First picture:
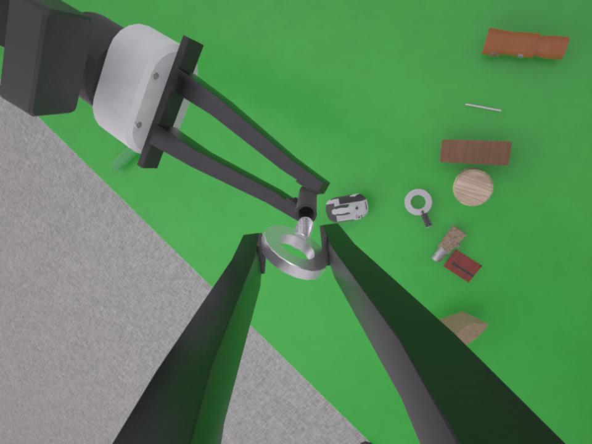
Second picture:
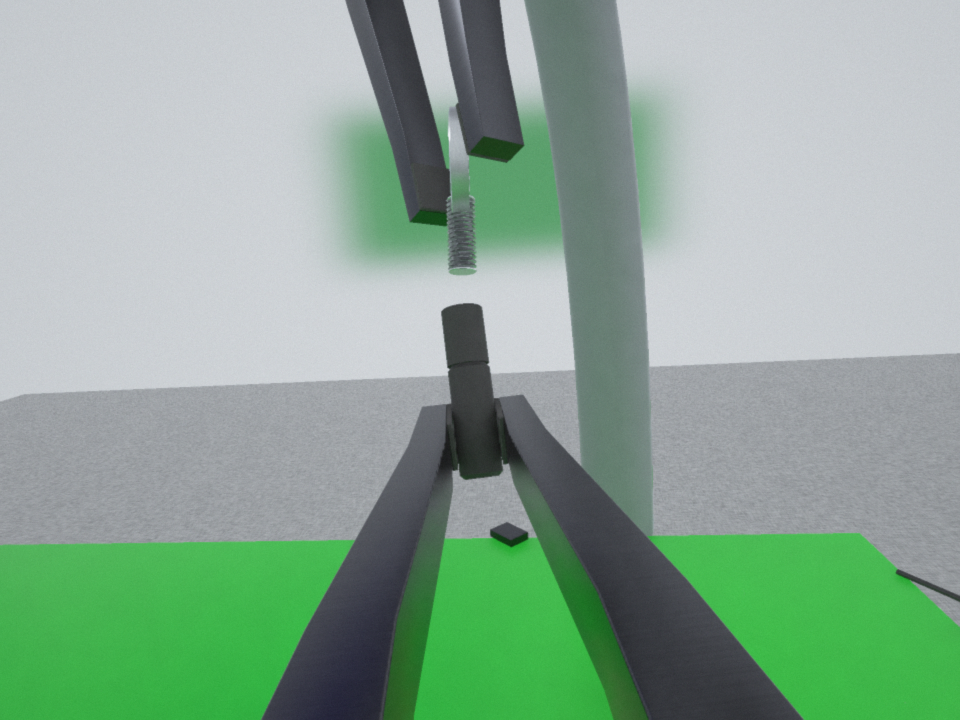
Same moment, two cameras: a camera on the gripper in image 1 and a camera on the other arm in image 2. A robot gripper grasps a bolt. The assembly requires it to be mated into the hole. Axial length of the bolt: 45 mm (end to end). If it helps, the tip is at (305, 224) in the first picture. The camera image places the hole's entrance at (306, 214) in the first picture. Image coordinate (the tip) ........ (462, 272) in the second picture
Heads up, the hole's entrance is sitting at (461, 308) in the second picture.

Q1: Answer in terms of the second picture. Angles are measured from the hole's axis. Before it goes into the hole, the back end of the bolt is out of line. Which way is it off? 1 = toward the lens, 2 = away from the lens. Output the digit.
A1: 1
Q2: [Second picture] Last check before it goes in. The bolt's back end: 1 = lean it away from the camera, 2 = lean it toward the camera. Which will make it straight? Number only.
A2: 1
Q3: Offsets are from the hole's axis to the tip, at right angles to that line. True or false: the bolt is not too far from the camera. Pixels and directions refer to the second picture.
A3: False
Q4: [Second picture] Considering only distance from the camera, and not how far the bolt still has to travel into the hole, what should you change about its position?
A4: Move it closer to the camera
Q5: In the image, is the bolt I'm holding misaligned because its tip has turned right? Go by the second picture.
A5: No
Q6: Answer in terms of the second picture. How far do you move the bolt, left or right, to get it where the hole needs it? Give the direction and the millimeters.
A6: 1.5 mm left
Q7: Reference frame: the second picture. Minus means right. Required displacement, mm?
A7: 1.5 mm
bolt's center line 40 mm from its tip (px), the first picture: (290, 261)
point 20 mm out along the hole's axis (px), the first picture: (304, 227)
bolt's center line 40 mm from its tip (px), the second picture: (459, 130)
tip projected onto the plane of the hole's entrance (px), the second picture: (467, 309)
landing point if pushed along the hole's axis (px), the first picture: (306, 217)
